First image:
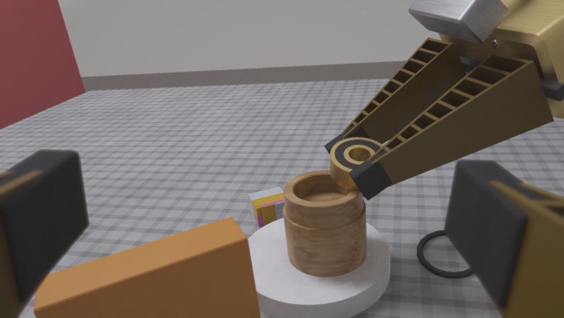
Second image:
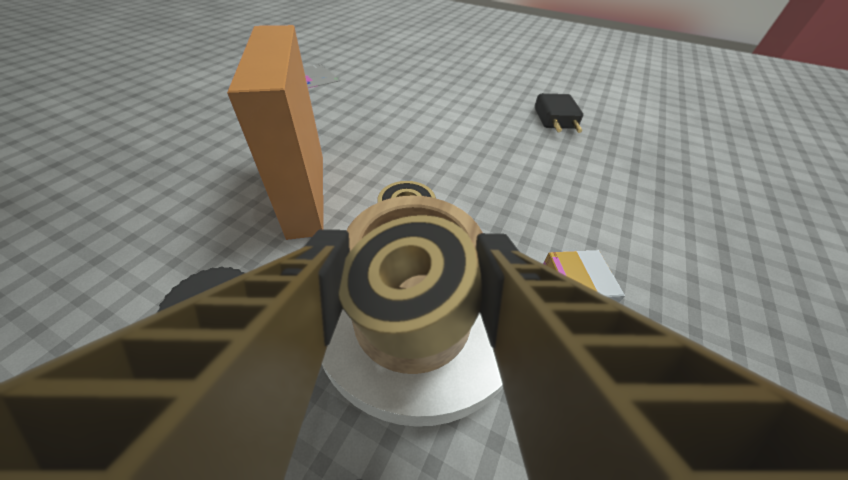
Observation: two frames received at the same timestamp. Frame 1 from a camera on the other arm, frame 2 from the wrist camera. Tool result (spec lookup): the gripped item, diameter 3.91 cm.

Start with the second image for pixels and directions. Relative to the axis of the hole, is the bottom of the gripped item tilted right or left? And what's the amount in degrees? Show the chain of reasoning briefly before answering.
Bottom at x=418, y=295
10 mm back along its center line: x=409, y=276
If it were straight, that would be at x=419, y=276
The difference has a component of 9.5 px left
At about 3.55 px/mm, that's 9.5 / 3.55 = 2.7 mm
Its top leans asin(2.7 / 10) = 16° that way, so its bottom points right
Answer: right, 16 deg
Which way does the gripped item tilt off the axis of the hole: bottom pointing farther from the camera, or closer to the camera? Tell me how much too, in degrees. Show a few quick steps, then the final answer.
Bottom at x=418, y=295
10 mm back along its center line: x=409, y=276
If it were straight, that would be at x=419, y=276
The difference has a component of 0.2 px closer to the camera
At about 2.89 px/mm, that's 0.2 / 2.89 = 0.1 mm
Its top leans asin(0.1 / 10) = 1° that way, so its bottom points farther from the camera
Answer: farther, 1 deg
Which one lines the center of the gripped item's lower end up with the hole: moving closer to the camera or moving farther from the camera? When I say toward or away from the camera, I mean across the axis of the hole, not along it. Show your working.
The second image: bottom at x=418, y=295, hole at x=415, y=242
The first image: bottom at x=358, y=171, hole at x=322, y=186
Let g be the gap along the axis, d the offset away from the second image's camera, and s the offset to the right in the second image
s ≈ 1.8 mm
In the second image it looks -16.2 mm out along the axis: 0.67 g + 0.75 d - 0.01 s = -16.2
In the first image it looks 8.6 mm out along the axis: 0.89 g - 0.12 d + 0.45 s = 8.6
Solving: g = 5.2 mm, d = -26.2 mm
Answer: farther
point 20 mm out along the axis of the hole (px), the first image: x=320, y=159
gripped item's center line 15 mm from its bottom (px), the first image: x=359, y=154
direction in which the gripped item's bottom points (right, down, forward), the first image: [0.04, 0.77, 0.64]
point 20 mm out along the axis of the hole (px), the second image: x=416, y=201
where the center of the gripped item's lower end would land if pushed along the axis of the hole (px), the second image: x=417, y=304
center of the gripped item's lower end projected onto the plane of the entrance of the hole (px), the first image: x=358, y=178
